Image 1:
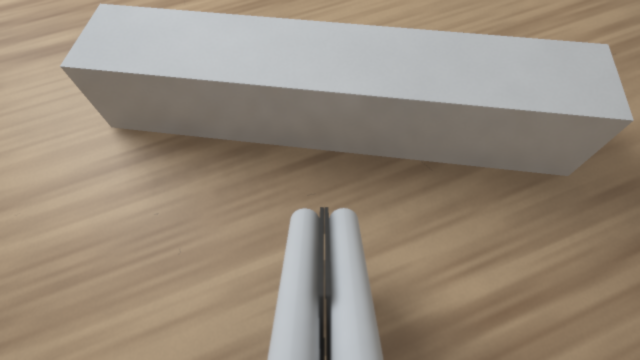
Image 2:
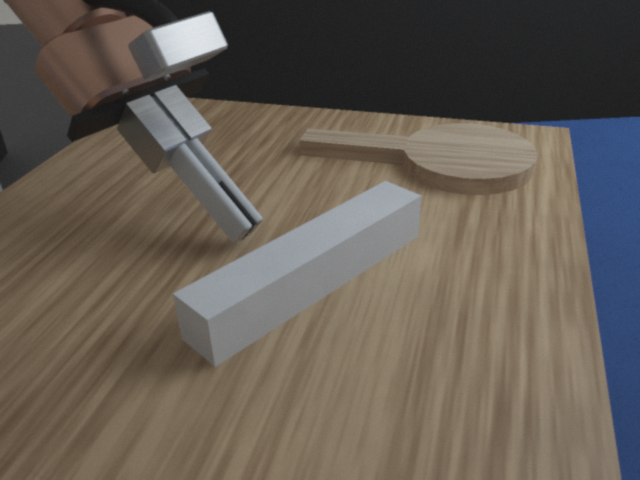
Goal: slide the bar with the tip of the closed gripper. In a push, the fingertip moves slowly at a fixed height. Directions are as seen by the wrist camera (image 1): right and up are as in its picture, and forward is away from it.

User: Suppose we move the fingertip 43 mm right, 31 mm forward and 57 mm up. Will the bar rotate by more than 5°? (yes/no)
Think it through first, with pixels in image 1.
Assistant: The push goes from (324, 242) to (439, 73).
In image 1, it goes mostly up.
The center of mass is at (334, 90).
The push's line passes right of the center of mass.
Pushing up, right of the center of mass, turns it counterclockwise.
Answer: yes
